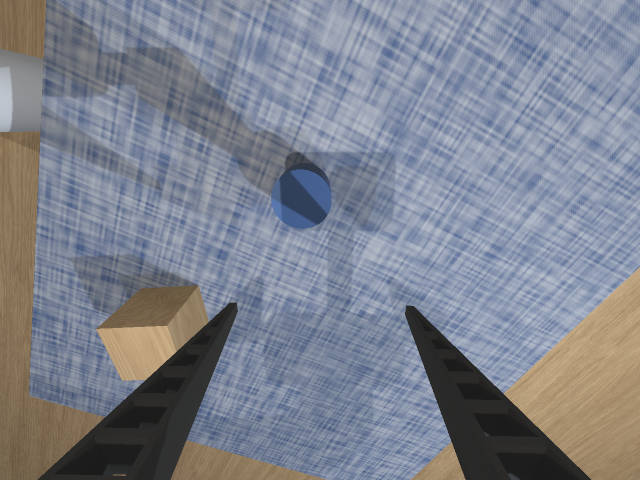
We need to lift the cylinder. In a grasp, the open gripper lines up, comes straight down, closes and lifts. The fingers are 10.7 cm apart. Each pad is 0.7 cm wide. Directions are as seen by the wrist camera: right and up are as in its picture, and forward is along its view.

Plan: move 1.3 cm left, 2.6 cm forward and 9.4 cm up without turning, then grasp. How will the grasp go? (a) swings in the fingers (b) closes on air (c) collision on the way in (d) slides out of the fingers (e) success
d

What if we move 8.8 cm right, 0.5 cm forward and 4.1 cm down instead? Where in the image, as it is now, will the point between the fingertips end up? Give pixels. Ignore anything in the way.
(455, 368)

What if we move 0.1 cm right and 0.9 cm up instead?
(323, 293)

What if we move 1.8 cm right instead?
(349, 308)

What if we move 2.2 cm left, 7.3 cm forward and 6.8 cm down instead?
(296, 362)

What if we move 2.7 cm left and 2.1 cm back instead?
(273, 318)

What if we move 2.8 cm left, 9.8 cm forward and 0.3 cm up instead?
(292, 280)

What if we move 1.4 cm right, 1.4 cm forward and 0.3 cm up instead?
(341, 298)
